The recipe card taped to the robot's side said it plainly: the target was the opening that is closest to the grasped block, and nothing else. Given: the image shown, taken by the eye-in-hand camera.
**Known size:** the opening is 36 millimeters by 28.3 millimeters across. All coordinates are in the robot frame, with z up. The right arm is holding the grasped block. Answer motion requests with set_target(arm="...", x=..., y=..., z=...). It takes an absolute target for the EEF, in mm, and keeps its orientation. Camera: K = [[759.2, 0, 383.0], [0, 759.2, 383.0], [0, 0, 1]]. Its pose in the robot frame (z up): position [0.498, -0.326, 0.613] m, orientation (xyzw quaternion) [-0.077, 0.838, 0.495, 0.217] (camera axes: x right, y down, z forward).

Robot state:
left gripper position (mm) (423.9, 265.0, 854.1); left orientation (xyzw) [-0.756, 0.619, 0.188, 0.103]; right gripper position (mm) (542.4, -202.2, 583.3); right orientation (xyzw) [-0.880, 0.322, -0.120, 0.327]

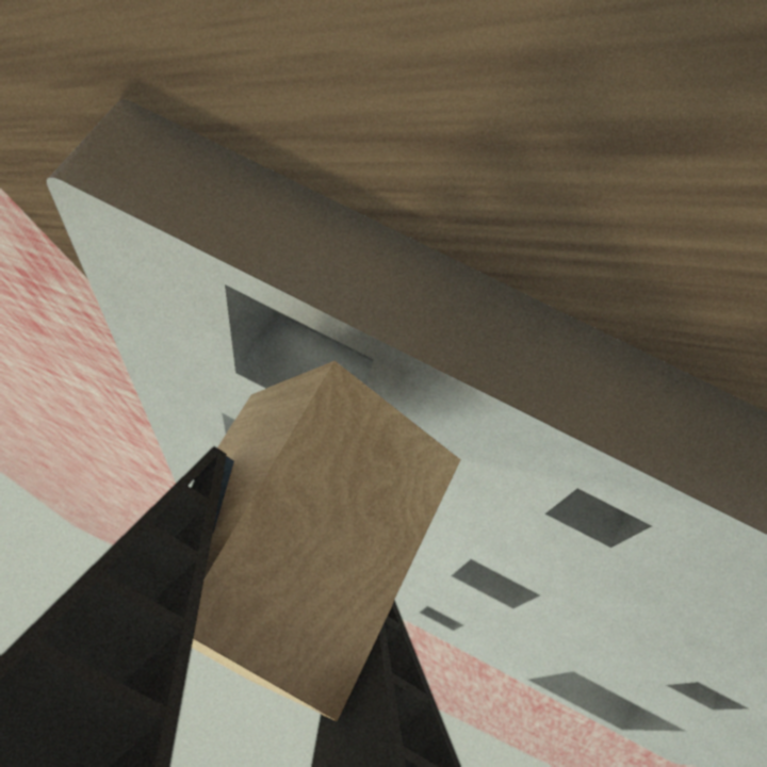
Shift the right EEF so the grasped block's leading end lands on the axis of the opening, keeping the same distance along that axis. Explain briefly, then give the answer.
Now at (542.4, -202.2, 583.3)
Move by (14.7, -0.2, 0.0)
x: 542.4 + 14.7 = 557.1
y: -202.2 - 0.2 = -202.4
z: 583.3 + 0.0 = 583.3
So: set_target(arm="right", x=557.1, y=-202.4, z=583.3)
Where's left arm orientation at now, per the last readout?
[-0.756, 0.619, 0.188, 0.103]
